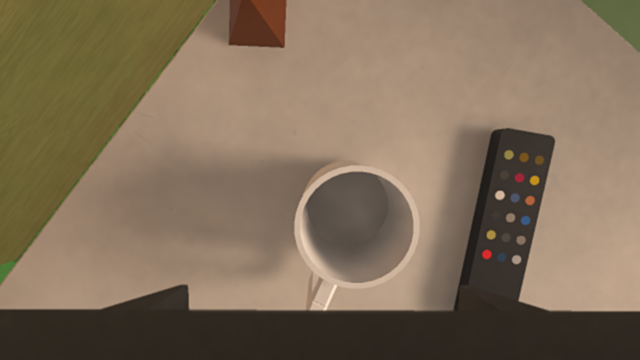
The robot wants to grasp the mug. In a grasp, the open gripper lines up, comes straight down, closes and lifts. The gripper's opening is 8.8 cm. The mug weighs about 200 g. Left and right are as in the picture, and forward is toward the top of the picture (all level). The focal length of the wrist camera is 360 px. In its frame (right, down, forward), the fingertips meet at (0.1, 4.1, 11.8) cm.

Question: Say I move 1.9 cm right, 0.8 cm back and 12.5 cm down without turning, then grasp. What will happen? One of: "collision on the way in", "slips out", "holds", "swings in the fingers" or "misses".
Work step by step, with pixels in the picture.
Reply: Open fingertips: (287, 236) and (417, 236)
Their height above the table: 5.9 cm
Way in: clear.
The fingers overlap it by 2.9 cm from their tips.
Width at the pads: 7.2 cm
Once gripped, the pads press on it head-on.
Weight: about 200 g
Center of mass: (347, 220), 0.7 cm horizontally from the middle of where it's gripped
The pads can hold that.
Answer: holds

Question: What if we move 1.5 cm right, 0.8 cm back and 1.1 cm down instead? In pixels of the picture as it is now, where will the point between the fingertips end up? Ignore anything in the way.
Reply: (364, 312)
